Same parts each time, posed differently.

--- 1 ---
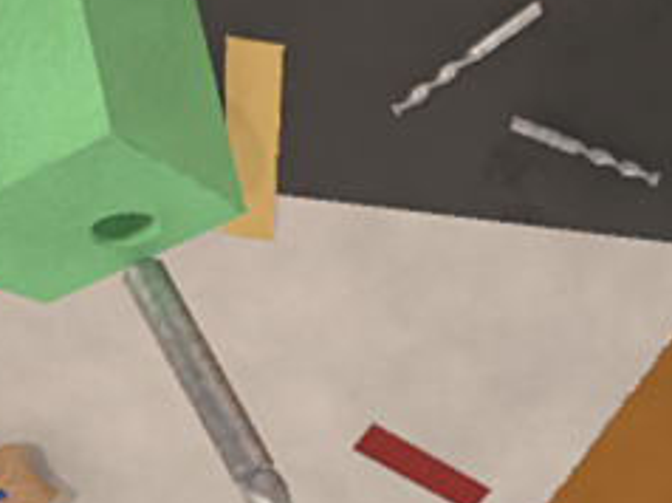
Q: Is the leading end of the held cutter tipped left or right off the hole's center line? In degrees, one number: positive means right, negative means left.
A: -15

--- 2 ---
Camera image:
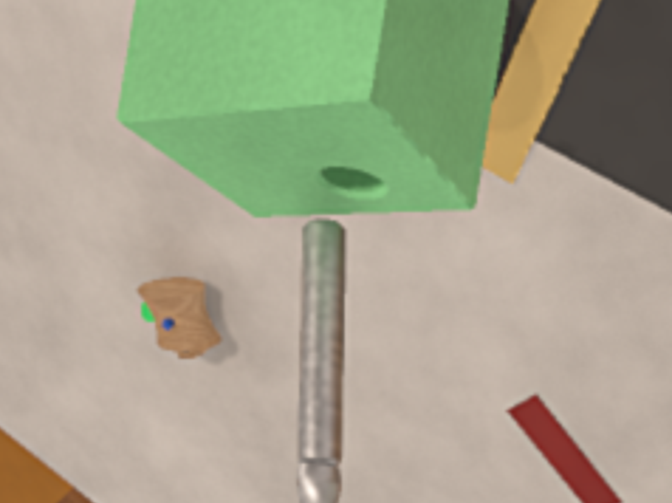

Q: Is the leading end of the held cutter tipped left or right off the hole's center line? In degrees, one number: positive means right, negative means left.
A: -8

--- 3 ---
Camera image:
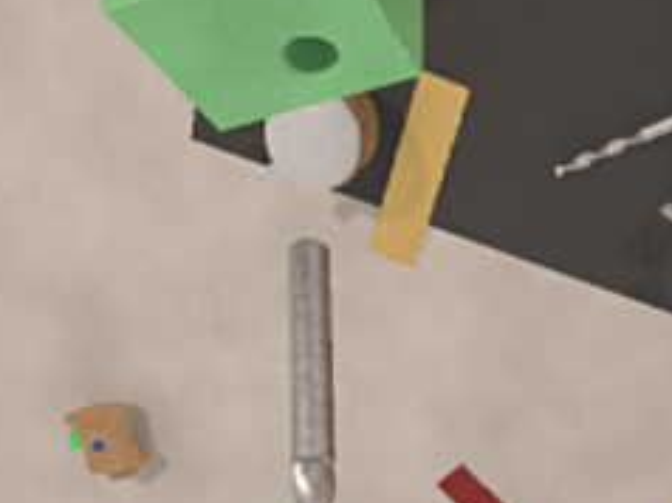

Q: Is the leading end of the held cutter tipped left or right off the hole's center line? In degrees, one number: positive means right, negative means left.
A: -3

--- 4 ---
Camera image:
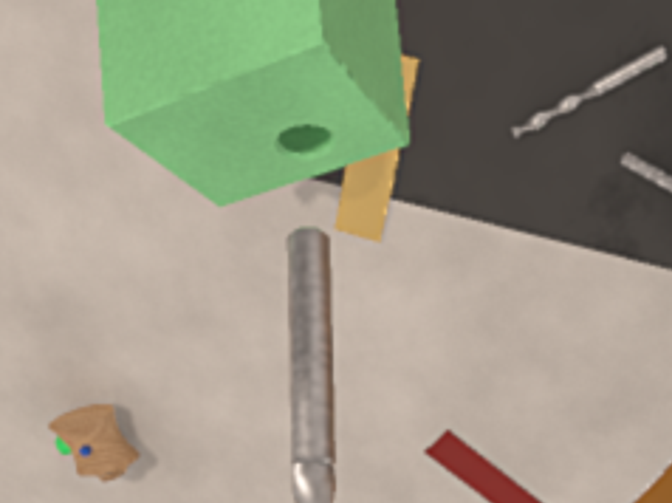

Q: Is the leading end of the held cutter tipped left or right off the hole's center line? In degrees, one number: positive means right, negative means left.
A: 4
